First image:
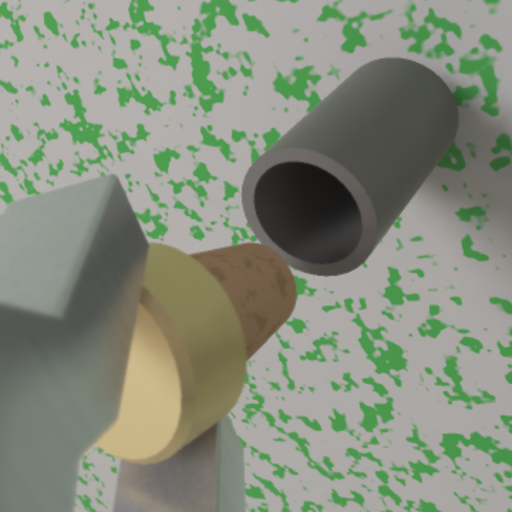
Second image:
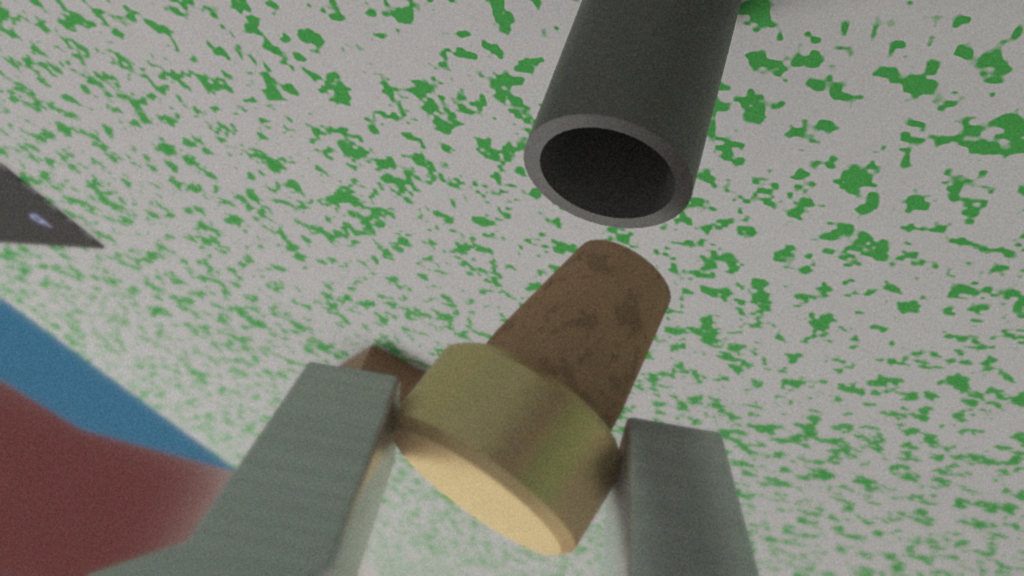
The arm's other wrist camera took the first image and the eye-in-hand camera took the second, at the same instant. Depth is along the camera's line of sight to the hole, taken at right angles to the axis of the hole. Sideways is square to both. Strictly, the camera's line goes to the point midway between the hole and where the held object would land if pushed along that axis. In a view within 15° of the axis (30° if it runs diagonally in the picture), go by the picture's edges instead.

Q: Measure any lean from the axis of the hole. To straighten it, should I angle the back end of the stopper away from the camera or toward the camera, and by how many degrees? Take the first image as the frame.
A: Away from the camera, 11 degrees
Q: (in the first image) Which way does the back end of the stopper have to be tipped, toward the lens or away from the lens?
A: Away from the lens
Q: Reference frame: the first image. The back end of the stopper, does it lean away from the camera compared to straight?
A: No
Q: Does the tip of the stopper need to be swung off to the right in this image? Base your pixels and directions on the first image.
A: No.
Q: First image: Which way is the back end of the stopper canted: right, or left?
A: It's canted left.
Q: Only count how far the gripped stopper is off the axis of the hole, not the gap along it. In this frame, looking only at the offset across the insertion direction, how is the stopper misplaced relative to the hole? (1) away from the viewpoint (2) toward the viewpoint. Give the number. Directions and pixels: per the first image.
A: 1
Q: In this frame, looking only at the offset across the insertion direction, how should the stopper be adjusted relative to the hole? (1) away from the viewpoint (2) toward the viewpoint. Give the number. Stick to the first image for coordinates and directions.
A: 2
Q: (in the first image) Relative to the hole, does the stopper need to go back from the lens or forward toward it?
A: Forward toward the lens, 5.9 mm.
